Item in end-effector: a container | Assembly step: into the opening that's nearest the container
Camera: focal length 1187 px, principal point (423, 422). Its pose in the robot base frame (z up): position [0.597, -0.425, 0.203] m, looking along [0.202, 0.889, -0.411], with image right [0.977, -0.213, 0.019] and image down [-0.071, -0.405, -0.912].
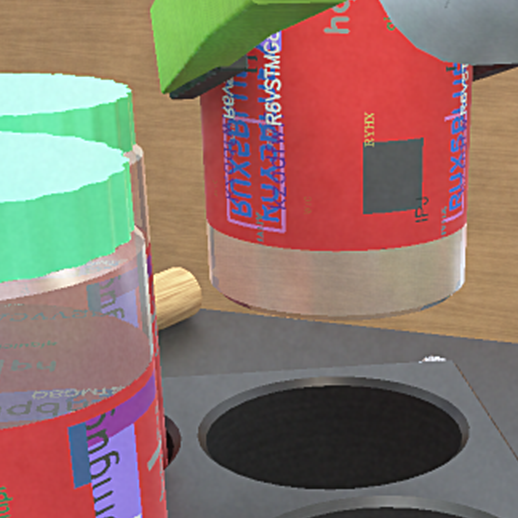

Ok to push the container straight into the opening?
Yes. It's lined up and straight, so slide it straight in.
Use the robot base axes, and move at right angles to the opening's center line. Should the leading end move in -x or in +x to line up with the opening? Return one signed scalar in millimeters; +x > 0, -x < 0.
-1.5
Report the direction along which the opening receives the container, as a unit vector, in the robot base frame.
[0.00, 0.00, -1.00]
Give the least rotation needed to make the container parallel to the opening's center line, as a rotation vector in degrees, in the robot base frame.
[0, 0, 0]
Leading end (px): (338, 281)
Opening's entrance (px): (334, 427)
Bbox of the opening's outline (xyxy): [205, 379, 461, 485]
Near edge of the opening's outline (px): (335, 485)
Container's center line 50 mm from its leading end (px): (336, 77)
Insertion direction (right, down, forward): [-0.02, 0.91, 0.41]
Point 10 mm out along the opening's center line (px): (334, 392)
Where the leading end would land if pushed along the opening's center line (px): (339, 425)
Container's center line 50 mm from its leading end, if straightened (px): (335, 77)
